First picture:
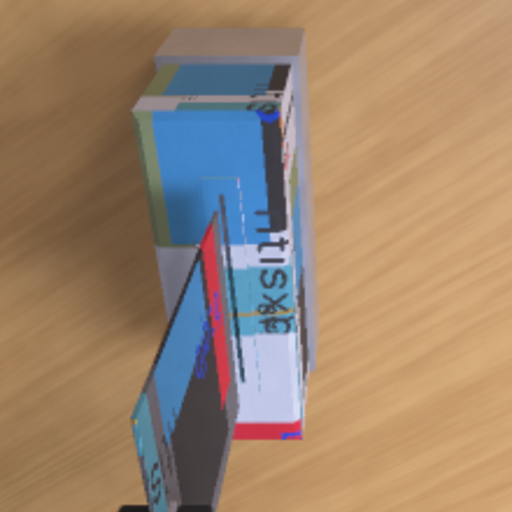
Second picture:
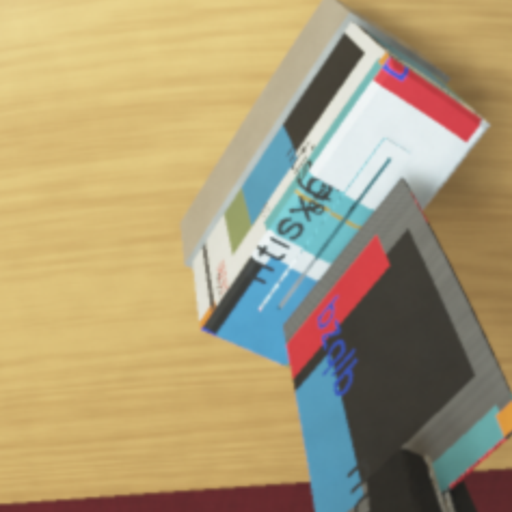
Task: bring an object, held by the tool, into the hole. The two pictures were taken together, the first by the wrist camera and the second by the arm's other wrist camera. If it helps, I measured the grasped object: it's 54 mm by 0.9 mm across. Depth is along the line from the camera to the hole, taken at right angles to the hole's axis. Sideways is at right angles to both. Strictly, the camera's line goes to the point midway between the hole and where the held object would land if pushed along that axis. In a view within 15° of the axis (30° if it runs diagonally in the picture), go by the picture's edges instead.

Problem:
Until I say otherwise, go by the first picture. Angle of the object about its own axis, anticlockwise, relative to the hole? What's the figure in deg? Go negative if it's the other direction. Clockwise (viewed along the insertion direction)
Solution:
0
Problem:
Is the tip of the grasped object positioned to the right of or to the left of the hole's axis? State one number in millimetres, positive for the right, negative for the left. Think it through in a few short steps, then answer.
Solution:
Leading end at [227, 315], hole at [233, 296]
Gap along the axis ≈ 10.2 mm
Pushed straight in, it lands at [232, 295]
Its miss has a component of 0.3 px to the left
Scale that way ≈ 3.95 px/mm
Offset = 0.3 / 3.95 = 0.1 mm
Answer: -0.1
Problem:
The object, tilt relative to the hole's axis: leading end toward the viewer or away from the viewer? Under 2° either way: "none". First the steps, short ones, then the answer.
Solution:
If it were straight, the object would be seen about 31° from end-on
It's seen about 28° from end-on
Its tail end leans 31 - 28 = 3° toward the viewer, so its leading end points away from the viewer
Answer: away
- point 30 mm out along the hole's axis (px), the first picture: [217, 359]
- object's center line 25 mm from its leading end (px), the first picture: [213, 366]
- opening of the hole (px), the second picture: [332, 236]
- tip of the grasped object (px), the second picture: [340, 254]
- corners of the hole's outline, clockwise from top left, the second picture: [386, 159], [390, 162], [282, 306], [278, 305]
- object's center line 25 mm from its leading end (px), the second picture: [359, 311]
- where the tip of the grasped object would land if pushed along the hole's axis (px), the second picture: [332, 236]
